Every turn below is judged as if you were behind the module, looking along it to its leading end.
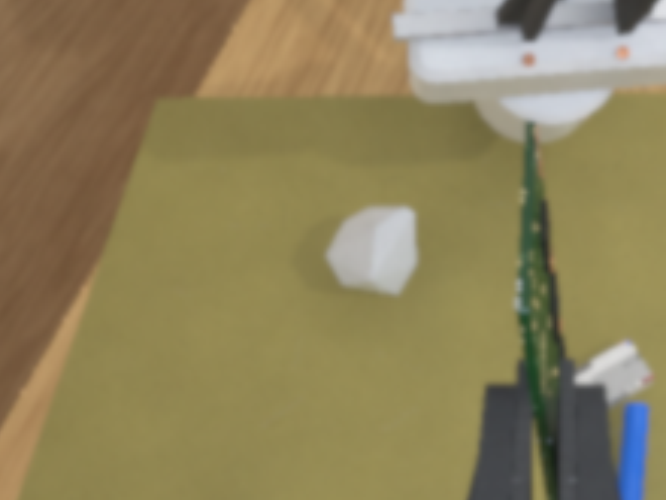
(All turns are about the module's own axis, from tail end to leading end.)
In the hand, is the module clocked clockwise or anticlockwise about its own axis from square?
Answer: anticlockwise

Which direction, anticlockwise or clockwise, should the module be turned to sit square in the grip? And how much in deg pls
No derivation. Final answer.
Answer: 6 degrees clockwise
